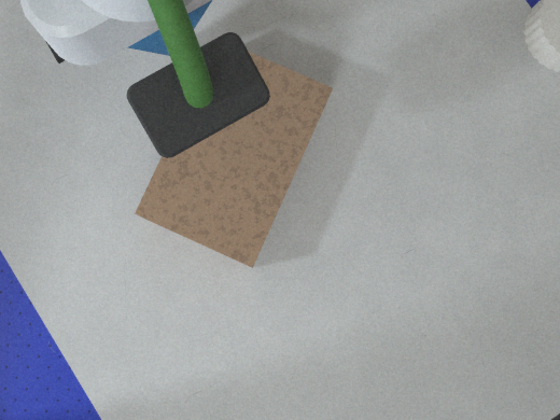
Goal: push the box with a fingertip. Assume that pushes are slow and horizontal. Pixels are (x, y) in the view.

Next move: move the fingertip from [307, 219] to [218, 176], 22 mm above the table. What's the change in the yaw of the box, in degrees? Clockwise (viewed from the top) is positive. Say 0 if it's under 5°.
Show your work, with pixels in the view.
In the view, it goes mostly left.
The center of mass is at [235, 154].
The push's line passes below the center of mass.
Pushing left, below the center of mass, turns it clockwise.
Answer: 28
